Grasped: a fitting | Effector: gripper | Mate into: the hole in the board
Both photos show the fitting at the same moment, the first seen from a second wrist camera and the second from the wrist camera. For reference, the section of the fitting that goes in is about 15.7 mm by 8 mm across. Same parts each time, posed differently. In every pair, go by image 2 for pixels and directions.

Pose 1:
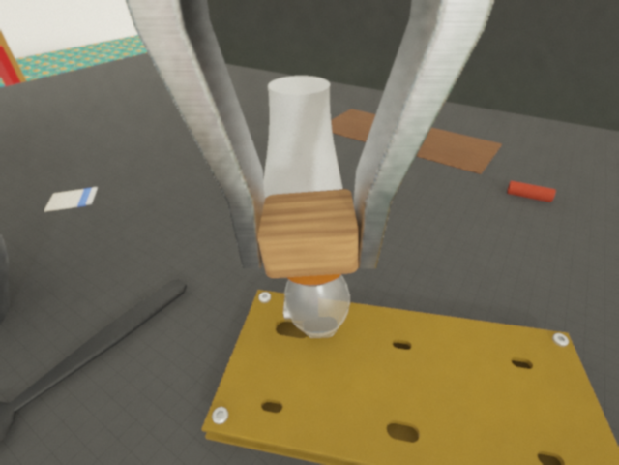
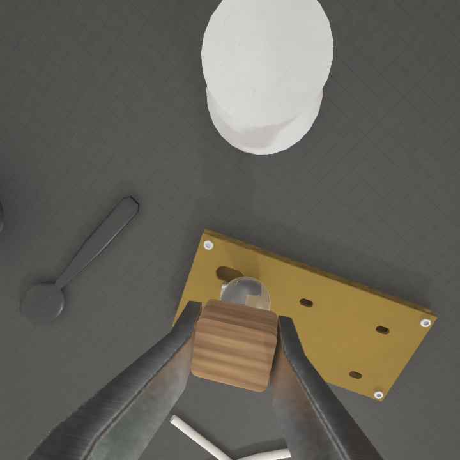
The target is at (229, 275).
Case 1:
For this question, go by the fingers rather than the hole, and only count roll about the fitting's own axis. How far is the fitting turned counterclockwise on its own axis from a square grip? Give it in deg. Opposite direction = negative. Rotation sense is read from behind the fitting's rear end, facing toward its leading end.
0
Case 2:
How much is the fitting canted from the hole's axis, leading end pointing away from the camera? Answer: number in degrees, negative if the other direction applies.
+1
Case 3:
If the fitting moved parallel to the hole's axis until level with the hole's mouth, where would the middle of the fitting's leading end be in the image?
(249, 283)

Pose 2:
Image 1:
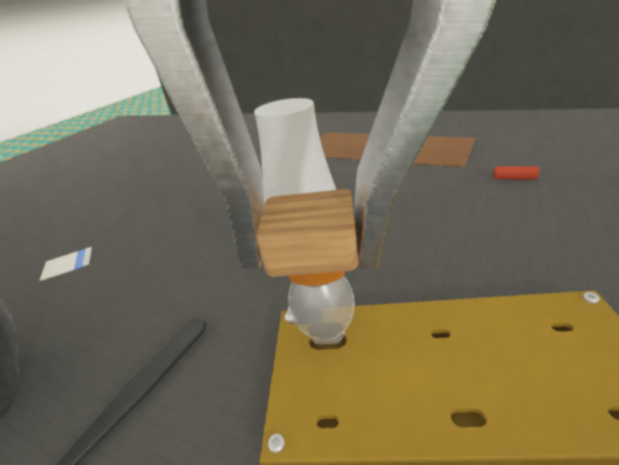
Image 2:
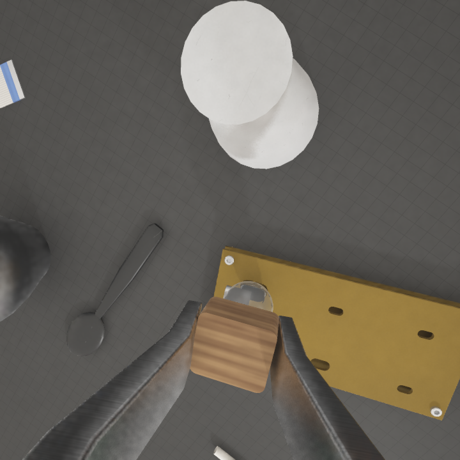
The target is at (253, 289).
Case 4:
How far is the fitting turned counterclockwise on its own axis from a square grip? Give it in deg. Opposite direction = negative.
-3
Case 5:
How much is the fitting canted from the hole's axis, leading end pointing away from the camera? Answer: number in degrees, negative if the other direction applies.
0
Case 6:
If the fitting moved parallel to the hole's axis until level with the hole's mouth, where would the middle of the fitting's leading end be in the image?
(253, 289)

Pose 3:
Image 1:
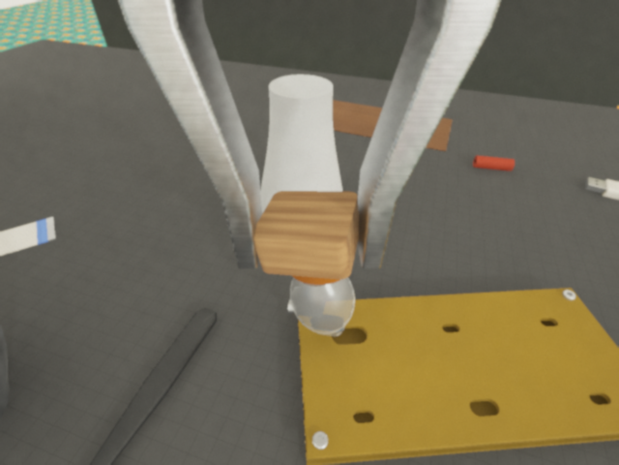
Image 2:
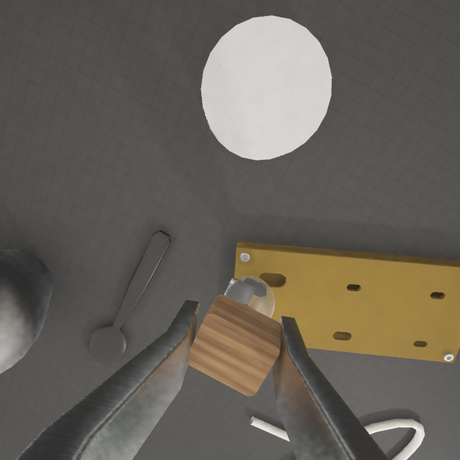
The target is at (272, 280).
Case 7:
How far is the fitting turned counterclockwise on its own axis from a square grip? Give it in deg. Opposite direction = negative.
-15
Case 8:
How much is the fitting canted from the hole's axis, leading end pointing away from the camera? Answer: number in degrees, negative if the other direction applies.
+5
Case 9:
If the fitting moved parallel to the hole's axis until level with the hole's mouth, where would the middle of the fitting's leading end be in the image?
(255, 278)
